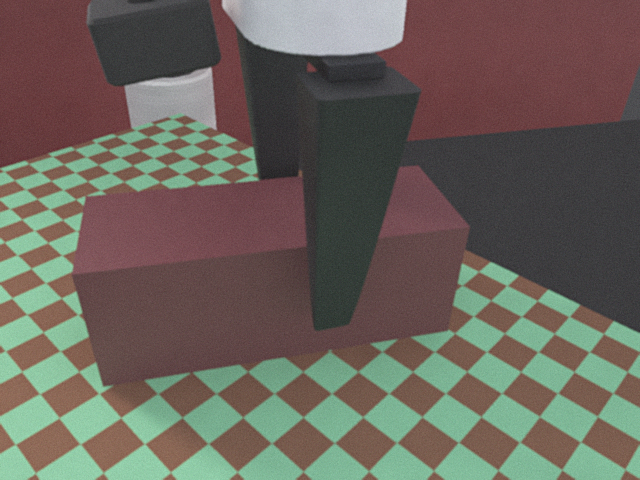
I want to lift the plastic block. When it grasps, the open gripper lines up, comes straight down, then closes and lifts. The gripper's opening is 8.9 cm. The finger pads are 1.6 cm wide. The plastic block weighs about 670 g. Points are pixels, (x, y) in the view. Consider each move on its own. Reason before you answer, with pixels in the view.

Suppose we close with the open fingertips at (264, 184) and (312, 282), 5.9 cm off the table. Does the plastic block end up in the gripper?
Way in: clear.
The fingers overlap it by 0.8 cm from their tips.
Width at the pads: 6.4 cm
Once gripped, the pads press on it head-on.
Weight: about 670 g
Center of mass: (274, 266), 0.5 cm horizontally from the middle of where it's gripped
The pads can hold that.
Answer: Yes.

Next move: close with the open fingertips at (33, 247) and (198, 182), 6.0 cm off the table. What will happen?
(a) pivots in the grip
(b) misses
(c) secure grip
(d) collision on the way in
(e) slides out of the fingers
Way in: clear.
The fingers overlap it by 0.7 cm from their tips.
They meet a corner or a slope.
That's too steep for friction to hold.
Answer: e

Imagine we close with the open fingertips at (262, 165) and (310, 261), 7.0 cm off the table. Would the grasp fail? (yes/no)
Way in: clear.
Between the pads: nothing. They close 0.3 cm short of it.
Answer: yes

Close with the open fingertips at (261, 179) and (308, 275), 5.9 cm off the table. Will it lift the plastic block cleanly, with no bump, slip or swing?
Way in: clear.
The fingers overlap it by 0.7 cm from their tips.
Width at the pads: 6.4 cm
Once gripped, the pads press on it head-on.
Weight: about 670 g
Center of mass: (274, 266), 0.5 cm horizontally from the middle of where it's gripped
The pads can hold that.
Answer: Yes

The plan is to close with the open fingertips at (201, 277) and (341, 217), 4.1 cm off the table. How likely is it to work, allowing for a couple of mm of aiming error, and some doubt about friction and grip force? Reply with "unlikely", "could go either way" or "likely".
Way in: a finger hits the plastic block at (200, 241).
Answer: unlikely

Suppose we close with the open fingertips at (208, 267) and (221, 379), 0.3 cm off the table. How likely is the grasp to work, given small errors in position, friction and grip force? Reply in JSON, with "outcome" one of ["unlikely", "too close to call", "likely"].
Way in: clear.
The fingers overlap it by 6.3 cm from their tips.
Width at the pads: 6.3 cm
Once gripped, the pads press on it head-on.
Weight: about 670 g
Center of mass: (274, 266), 3.3 cm horizontally from the middle of where it's gripped
The pads can hold that.
Answer: {"outcome": "likely"}
